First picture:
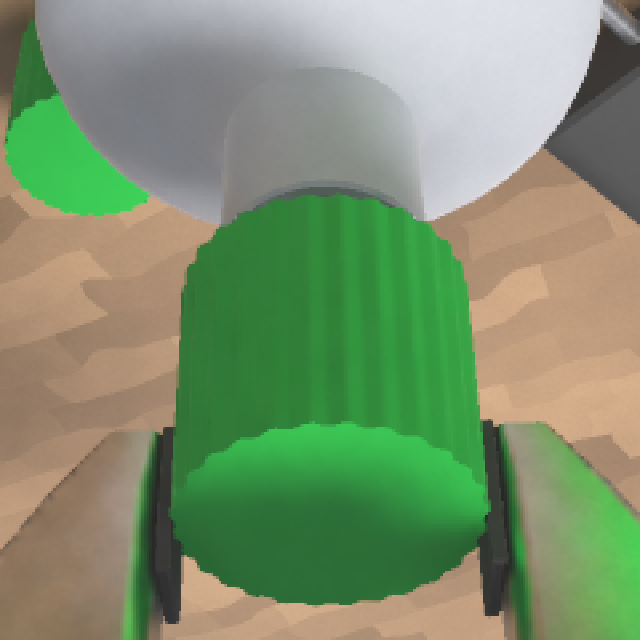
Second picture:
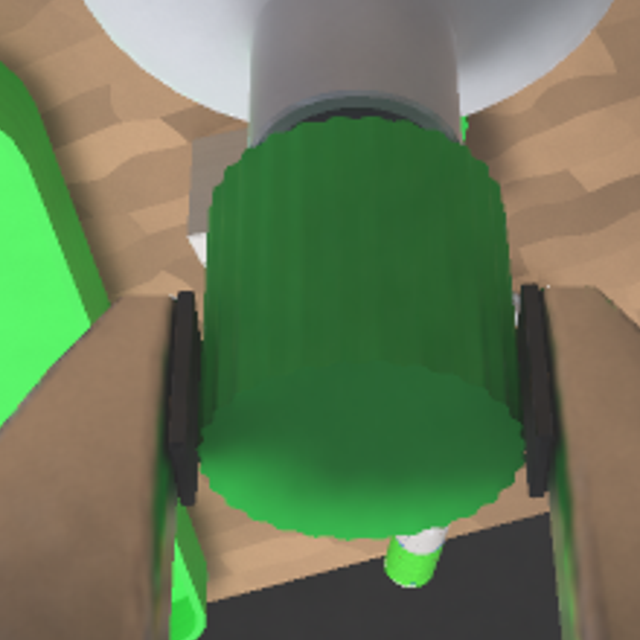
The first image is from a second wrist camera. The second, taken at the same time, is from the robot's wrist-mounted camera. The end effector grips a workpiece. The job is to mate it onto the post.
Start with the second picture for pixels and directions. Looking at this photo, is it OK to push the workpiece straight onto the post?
Yes. It's lined up and straight, so guide it straight on.
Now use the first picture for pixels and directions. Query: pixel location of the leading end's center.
(324, 299)
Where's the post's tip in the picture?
(324, 260)
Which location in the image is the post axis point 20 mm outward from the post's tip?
(327, 407)
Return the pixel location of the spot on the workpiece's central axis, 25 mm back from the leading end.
(329, 496)
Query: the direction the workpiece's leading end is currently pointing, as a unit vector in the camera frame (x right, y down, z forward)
[-0.02, -0.80, 0.60]
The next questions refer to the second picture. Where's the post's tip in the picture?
(355, 170)
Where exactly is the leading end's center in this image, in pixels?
(356, 220)
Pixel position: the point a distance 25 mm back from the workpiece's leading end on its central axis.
(361, 430)
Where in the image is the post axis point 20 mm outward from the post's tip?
(358, 328)
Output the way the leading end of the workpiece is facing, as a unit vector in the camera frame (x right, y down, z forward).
[-0.02, -0.80, 0.60]
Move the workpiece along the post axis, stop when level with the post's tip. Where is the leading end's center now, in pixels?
(355, 174)
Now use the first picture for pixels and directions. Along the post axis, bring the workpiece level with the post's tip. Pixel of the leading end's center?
(323, 256)
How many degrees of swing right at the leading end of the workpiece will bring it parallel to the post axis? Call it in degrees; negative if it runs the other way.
0
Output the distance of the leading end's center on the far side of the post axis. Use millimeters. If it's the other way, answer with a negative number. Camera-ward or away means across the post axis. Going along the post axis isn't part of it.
-0.6
